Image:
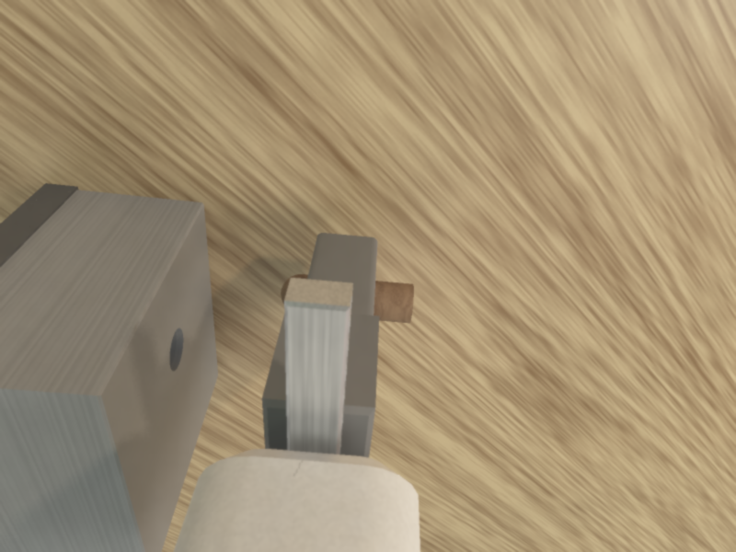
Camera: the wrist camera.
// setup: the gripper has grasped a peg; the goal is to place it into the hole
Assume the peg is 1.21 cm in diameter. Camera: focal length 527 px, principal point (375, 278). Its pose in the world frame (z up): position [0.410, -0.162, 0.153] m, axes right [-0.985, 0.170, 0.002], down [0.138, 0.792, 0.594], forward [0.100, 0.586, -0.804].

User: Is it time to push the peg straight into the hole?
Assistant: No. Swing the peg's back end 3° away from the camera, pivoting on its tip. Shift the peg 20 mm down in the image. Then guide it straight in.
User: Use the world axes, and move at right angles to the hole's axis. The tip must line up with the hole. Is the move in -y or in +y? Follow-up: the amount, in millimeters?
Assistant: 14 mm +y
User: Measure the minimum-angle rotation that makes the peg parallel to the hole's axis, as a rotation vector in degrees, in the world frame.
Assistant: [-1, -2, -2]
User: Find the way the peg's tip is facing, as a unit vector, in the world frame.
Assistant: [0.97, -0.25, -0.04]
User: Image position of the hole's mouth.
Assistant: (176, 349)
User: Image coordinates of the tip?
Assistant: (281, 292)
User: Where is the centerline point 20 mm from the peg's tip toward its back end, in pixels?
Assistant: (347, 297)
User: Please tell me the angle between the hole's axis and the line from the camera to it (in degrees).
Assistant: 74
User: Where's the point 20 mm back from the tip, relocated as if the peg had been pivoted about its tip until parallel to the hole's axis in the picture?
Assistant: (347, 298)
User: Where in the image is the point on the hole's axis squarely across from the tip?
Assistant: (274, 357)
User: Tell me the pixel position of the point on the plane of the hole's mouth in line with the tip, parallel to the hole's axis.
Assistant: (184, 283)
